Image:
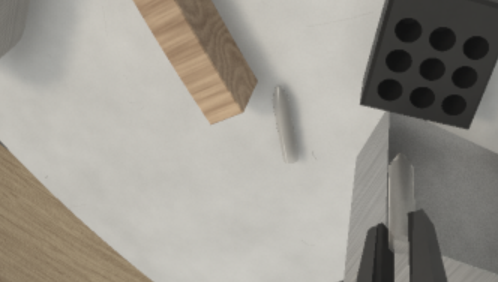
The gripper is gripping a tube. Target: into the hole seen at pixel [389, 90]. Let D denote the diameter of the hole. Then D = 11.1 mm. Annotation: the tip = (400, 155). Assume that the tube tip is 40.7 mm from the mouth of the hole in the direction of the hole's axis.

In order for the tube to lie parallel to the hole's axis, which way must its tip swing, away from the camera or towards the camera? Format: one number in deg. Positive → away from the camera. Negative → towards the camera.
0.1
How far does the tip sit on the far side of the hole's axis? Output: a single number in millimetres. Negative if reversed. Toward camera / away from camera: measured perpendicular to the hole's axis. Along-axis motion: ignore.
3
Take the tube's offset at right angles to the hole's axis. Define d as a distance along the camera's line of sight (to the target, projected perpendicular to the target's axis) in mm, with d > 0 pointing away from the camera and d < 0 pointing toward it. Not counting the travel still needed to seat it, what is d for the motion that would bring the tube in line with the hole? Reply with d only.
-3
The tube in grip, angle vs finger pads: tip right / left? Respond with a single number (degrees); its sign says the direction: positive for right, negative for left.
0.0
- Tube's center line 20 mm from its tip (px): (401, 191)
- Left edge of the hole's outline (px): (376, 89)
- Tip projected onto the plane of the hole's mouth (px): (400, 96)
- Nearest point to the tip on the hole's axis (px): (387, 147)
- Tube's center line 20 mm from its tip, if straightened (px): (400, 191)
